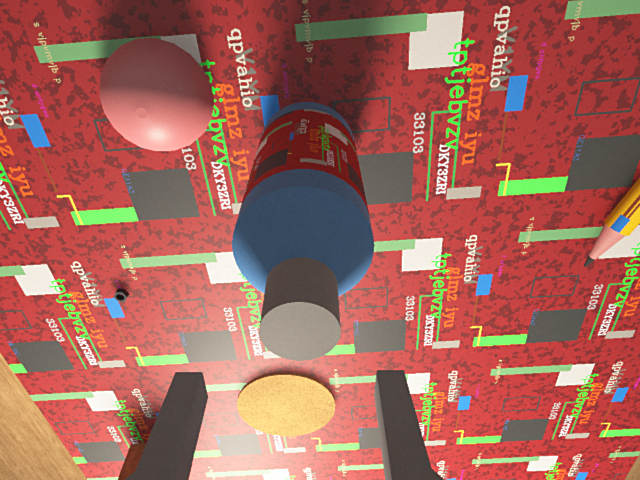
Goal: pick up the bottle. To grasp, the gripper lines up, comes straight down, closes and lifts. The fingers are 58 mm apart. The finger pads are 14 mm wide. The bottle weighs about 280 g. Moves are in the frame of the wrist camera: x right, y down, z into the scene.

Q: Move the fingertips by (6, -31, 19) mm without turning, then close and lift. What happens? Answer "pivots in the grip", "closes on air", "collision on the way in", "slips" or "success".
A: success

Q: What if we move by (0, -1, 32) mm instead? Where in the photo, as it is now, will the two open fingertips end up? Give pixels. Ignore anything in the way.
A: (225, 358) and (365, 356)

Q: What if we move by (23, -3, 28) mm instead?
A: (279, 354) and (422, 352)

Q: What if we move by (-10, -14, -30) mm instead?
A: (140, 371) and (353, 369)

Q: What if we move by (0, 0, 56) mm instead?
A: (236, 345) and (360, 344)

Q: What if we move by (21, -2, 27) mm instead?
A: (274, 358) and (418, 357)

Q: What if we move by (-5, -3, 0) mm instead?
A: (191, 376) and (361, 374)

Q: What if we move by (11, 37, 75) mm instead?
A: (264, 408) and (377, 407)
